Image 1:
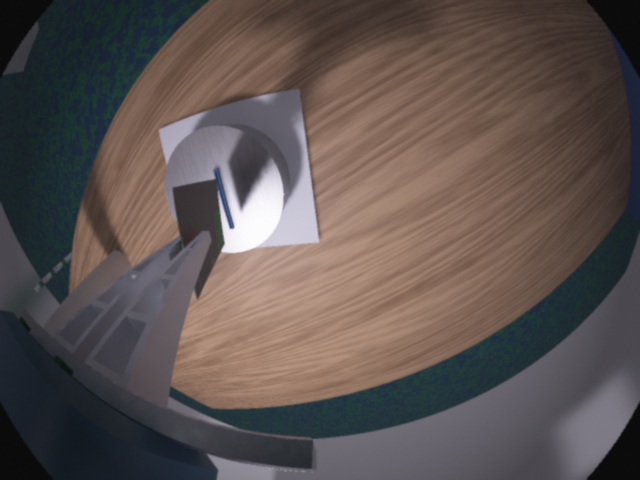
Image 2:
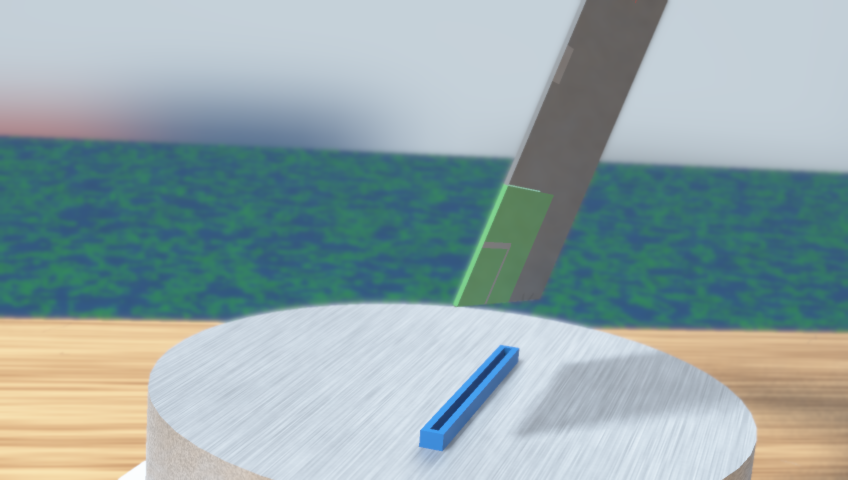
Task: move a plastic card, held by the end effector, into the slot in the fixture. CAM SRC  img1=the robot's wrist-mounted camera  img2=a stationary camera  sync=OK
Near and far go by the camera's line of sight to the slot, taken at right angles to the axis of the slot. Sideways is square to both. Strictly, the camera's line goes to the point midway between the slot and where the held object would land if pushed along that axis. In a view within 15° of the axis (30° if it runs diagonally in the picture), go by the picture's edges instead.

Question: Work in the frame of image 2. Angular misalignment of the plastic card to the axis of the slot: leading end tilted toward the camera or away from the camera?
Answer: Toward
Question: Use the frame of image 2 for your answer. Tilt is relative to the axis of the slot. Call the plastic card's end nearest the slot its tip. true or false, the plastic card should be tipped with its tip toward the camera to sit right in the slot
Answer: false
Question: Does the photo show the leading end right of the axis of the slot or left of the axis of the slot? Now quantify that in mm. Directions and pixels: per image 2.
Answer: 3.5 mm right
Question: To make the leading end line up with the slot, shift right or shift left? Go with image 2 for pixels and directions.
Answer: Left
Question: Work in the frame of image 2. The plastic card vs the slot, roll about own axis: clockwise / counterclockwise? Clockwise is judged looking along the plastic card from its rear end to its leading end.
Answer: Clockwise
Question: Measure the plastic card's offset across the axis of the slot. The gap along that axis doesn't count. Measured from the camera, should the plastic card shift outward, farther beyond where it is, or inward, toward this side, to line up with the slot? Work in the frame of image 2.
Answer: Outward
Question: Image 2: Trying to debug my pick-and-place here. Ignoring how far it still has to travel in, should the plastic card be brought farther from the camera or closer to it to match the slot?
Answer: Farther
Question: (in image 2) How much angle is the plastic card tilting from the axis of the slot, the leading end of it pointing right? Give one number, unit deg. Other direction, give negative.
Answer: -18
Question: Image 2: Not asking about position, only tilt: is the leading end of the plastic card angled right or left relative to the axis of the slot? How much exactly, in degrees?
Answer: 18 degrees left
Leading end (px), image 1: [219, 212]
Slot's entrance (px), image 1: [223, 200]
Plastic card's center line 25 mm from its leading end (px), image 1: [212, 218]
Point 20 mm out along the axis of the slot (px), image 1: [213, 209]
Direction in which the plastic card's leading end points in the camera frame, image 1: [-0.23, -0.30, 0.93]
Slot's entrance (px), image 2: [474, 384]
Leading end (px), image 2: [500, 302]
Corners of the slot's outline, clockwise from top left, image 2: [503, 348], [511, 349], [439, 429], [431, 427]
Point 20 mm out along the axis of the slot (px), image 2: [483, 287]
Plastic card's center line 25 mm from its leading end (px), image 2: [551, 182]
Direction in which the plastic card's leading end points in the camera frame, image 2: [-0.38, 0.92, 0.12]
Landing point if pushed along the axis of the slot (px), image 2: [491, 394]
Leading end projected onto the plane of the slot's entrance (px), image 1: [228, 203]
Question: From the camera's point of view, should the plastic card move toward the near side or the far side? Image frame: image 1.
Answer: Toward the far side.
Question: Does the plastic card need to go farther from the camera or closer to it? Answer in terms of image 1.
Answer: Farther from the camera, by 2.1 mm.
